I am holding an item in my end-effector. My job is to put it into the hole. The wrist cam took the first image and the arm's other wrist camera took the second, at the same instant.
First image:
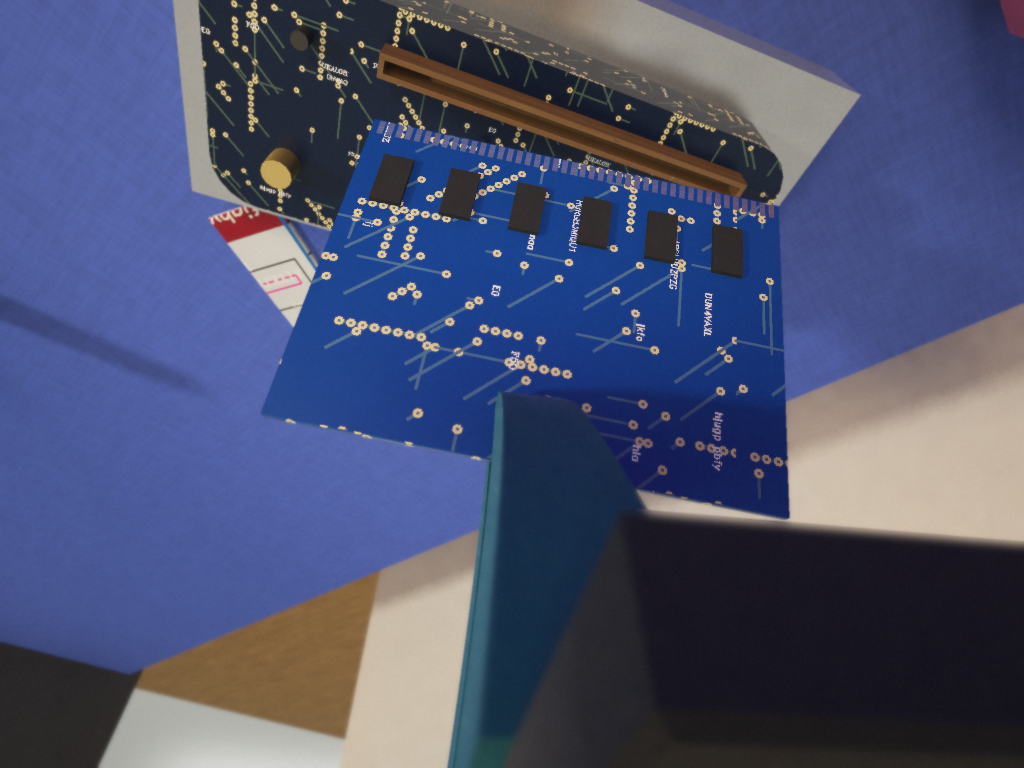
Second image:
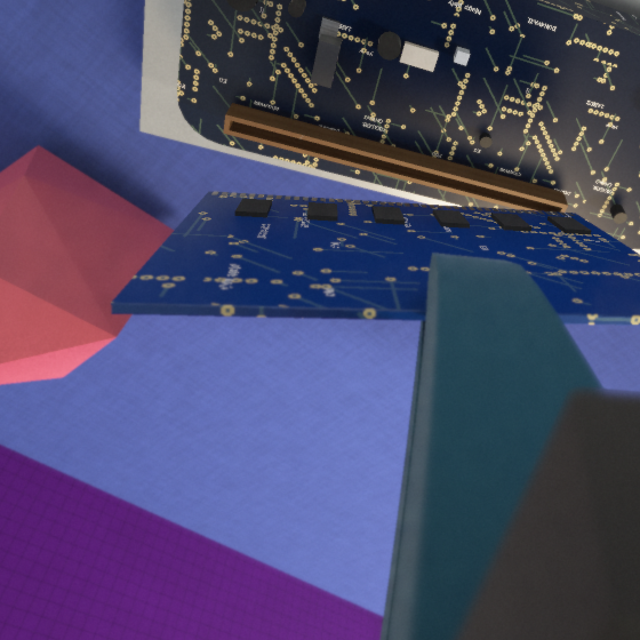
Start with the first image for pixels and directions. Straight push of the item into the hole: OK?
Not yet. Tilt the item's tail end 12° right and 18° closer to the camera, pivoting on its leading end. Roll it 10° clockwise, as seen from its tail end. Then push it straight in.
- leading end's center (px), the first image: [578, 165]
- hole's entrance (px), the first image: [573, 134]
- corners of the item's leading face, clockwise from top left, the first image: [385, 120], [768, 203], [765, 208], [385, 126]
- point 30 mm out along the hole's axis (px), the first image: [580, 194]
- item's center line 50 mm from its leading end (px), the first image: [544, 368]
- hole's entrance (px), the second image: [404, 171]
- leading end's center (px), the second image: [402, 205]
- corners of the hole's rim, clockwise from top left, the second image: [234, 121], [558, 207], [554, 215], [233, 131]
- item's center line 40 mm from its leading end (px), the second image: [427, 254]
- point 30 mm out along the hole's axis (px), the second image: [402, 237]
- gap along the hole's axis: 17 mm
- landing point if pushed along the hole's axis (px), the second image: [403, 171]
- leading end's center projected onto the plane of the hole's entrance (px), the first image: [574, 134]
